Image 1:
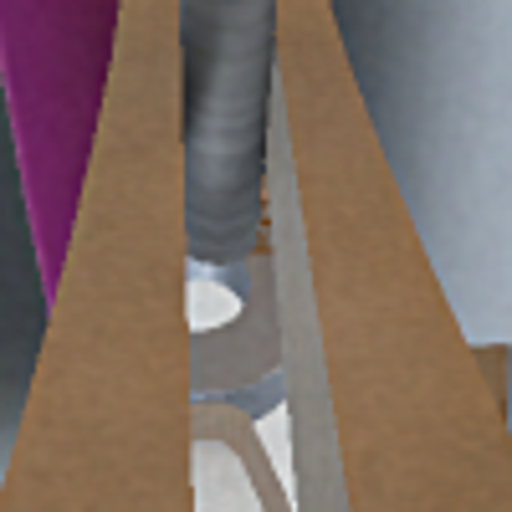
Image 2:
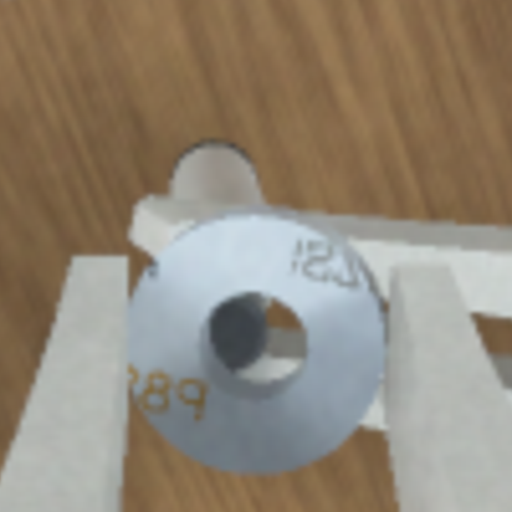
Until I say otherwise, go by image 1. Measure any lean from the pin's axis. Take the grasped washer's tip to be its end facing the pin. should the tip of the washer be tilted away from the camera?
yes
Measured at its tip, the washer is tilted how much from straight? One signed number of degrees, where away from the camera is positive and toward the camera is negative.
-7°
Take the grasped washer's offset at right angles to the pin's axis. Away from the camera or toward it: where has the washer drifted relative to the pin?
Toward it
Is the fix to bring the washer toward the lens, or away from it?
Away from the lens, 2.4 mm.
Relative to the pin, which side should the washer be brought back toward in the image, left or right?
Right
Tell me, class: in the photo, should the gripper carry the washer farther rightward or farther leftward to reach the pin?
It should carry it farther rightward.
